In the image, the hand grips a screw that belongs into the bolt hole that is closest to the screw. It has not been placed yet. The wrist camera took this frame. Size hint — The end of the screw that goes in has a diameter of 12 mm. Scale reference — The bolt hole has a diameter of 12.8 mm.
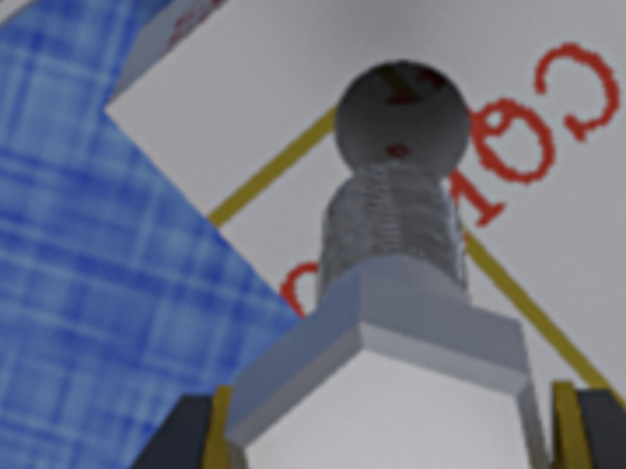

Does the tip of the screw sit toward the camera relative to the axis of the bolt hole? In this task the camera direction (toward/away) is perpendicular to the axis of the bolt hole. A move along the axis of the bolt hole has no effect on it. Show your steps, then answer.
Leading end at (391, 228), bolt hole at (402, 127)
Gap along the axis ≈ 21.1 mm
Pushed straight in, it lands at (390, 159)
Its miss has a component of 32.3 px away from the camera
Scale that way ≈ 10.4 px/mm
Offset = 32.3 / 10.4 = 3.1 mm
Final answer: no
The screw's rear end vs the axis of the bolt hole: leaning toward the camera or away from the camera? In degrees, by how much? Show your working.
Leading end at (391, 228)
50 mm back along its center line: (394, 444)
If it were straight, that would be at (395, 466)
The difference has a component of 22.0 px toward the camera
At about 14.66 px/mm, that's 22.0 / 14.66 = 1.5 mm
Its rear end leans asin(1.5 / 50) = 2° that way, so its leading end points away from the camera
Final answer: toward, 2 deg
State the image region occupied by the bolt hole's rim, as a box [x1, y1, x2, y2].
[333, 60, 471, 193]
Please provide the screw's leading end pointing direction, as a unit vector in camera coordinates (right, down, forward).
[0.01, -0.24, 0.97]
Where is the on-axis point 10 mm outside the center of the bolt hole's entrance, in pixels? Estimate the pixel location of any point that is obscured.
(403, 156)
